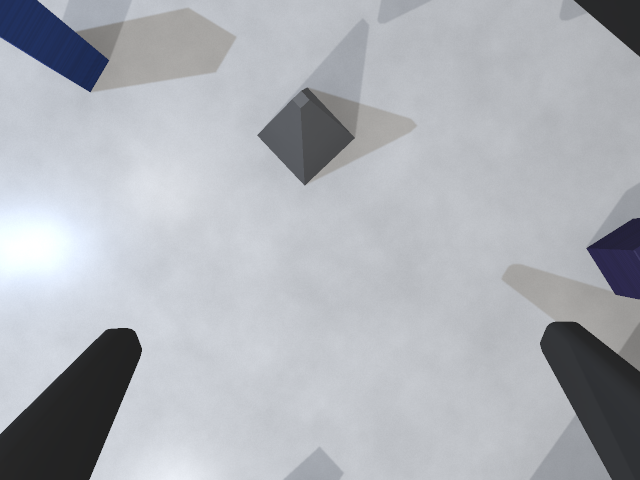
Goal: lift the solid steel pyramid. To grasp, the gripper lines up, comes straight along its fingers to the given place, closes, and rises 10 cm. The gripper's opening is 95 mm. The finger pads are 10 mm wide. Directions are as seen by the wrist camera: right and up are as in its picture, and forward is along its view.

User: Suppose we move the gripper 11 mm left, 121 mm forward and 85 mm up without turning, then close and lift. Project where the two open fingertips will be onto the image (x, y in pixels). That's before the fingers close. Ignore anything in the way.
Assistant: [226, 132] and [392, 129]

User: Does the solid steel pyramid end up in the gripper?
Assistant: No.

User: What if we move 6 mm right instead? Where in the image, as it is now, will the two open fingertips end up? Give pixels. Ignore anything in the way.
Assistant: [162, 340] and [566, 334]

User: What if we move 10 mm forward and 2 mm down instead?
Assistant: [158, 339] and [519, 333]
